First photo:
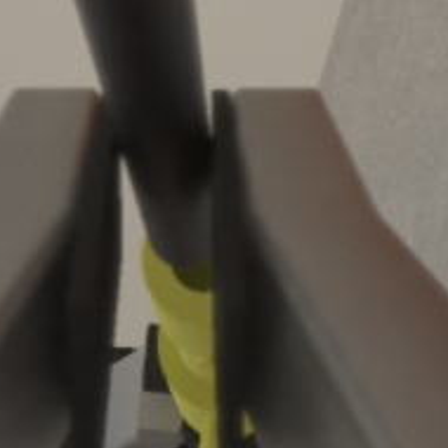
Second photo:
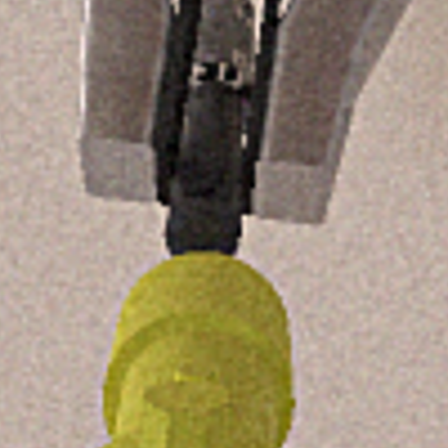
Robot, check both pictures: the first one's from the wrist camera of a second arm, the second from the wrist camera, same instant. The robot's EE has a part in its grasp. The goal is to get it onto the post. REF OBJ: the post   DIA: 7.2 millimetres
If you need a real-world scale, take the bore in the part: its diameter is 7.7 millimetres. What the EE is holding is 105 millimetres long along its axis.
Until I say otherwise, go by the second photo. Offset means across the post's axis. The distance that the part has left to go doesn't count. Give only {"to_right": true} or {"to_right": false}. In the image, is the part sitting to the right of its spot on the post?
{"to_right": true}
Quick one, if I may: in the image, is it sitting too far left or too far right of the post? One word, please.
right
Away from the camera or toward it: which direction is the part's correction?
Toward the camera.
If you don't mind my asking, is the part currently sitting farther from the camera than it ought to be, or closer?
farther
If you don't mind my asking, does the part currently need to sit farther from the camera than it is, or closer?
closer
